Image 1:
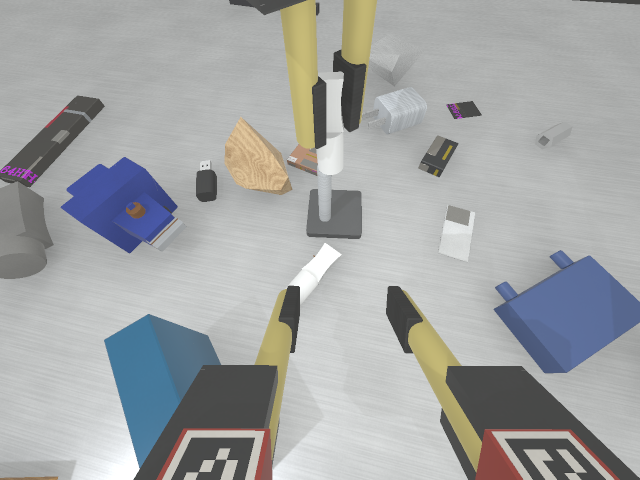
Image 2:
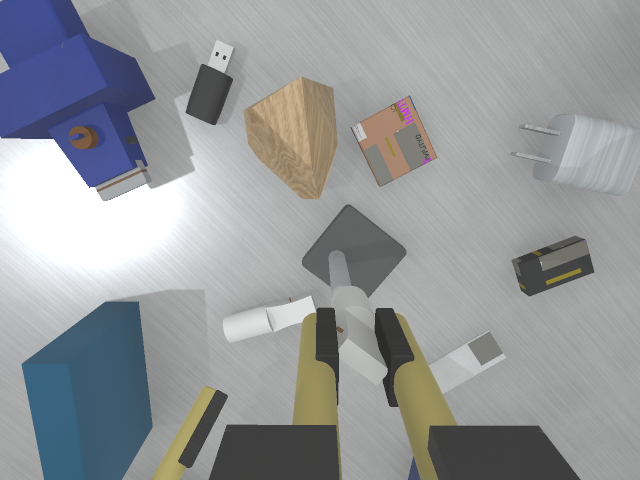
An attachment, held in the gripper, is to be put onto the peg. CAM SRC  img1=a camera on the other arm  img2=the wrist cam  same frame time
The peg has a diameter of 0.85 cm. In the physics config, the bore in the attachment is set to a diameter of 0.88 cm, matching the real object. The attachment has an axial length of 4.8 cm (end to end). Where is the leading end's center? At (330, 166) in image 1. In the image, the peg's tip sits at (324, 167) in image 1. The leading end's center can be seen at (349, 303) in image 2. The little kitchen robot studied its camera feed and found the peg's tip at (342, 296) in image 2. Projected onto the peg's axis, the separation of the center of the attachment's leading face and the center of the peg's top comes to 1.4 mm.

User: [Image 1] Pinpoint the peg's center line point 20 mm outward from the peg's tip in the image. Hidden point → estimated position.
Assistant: (324, 139)
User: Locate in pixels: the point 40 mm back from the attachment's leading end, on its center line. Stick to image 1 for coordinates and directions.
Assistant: (326, 96)
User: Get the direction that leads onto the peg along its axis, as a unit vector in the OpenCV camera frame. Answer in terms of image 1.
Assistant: [0.02, 0.46, 0.89]
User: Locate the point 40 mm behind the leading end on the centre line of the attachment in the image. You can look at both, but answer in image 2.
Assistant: (359, 348)
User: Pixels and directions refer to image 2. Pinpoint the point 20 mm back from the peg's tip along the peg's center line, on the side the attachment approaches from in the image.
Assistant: (346, 318)
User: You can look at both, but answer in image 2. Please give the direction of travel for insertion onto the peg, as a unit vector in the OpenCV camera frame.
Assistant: [0.00, -0.24, 0.97]
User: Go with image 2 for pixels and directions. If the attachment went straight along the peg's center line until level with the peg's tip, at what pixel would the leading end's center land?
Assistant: (349, 302)
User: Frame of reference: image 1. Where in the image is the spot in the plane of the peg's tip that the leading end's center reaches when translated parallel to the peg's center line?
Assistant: (330, 167)
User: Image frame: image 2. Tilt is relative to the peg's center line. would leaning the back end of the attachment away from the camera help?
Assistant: yes
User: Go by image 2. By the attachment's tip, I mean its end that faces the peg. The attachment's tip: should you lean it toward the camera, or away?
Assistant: toward
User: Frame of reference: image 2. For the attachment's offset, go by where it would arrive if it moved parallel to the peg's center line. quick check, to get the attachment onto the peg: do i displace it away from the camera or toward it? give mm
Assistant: toward the camera, 2.8 mm
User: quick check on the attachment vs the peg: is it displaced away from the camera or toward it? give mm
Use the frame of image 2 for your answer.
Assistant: away from the camera, 2.8 mm
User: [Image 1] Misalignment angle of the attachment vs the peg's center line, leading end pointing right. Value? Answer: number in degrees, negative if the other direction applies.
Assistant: 3
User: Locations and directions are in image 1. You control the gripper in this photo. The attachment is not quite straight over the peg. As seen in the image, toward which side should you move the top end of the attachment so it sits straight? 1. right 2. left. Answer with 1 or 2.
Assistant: 1
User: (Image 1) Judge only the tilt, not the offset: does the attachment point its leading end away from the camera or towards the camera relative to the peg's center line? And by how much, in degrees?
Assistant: towards, 4°
